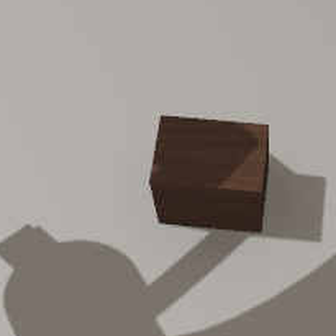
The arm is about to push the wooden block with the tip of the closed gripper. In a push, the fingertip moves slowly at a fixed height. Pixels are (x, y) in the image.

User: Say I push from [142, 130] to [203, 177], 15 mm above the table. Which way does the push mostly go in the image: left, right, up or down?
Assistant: right

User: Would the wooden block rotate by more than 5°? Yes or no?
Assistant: No
